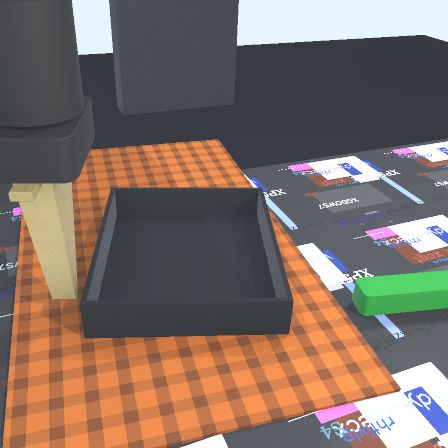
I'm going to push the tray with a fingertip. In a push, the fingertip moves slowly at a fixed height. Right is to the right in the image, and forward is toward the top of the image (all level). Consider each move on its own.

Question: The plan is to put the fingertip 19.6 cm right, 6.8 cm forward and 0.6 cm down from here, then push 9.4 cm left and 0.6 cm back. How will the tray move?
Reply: It slides along with almost no turn.

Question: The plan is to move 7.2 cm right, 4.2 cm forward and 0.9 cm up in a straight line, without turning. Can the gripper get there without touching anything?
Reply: No

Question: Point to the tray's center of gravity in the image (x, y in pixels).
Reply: (187, 257)

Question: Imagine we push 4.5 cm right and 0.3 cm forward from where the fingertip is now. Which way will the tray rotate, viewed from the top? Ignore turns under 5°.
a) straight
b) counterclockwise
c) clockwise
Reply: b

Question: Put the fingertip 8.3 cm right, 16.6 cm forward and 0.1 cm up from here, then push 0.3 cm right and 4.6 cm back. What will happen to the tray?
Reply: It slides along with almost no turn.

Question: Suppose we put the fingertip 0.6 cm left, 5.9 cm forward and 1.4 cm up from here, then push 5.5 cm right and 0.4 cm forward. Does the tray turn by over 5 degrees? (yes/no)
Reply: no

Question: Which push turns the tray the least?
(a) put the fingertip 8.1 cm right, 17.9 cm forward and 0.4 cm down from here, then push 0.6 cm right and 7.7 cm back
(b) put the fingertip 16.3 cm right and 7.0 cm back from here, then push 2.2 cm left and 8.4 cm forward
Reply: (a)

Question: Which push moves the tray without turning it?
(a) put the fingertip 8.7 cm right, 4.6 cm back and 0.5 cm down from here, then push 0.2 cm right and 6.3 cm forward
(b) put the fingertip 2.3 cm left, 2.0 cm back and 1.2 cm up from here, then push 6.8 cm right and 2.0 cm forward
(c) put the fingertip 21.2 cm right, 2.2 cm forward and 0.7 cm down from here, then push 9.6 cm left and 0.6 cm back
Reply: (a)

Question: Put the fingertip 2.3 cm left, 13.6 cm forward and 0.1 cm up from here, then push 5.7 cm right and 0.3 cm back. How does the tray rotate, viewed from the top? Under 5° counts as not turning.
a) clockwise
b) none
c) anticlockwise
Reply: a

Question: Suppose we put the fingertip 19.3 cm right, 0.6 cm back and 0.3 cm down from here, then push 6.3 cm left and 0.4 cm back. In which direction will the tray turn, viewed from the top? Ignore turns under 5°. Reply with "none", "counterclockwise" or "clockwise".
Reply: clockwise

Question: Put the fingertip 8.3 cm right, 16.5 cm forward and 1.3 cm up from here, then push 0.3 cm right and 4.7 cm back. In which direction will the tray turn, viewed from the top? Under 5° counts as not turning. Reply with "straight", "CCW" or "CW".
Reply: straight

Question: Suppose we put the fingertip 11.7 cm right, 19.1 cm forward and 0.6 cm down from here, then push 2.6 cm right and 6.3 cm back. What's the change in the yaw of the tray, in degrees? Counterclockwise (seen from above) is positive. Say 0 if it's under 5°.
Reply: -12

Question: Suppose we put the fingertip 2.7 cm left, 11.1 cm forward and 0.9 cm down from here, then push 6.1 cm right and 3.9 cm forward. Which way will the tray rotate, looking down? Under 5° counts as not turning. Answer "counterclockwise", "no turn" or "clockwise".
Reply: clockwise

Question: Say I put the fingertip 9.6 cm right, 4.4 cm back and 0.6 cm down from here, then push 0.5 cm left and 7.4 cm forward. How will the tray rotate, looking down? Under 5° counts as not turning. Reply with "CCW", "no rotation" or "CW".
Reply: no rotation

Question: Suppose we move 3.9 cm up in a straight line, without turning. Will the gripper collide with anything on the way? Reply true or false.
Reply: false

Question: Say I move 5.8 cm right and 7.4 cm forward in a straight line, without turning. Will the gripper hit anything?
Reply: Yes
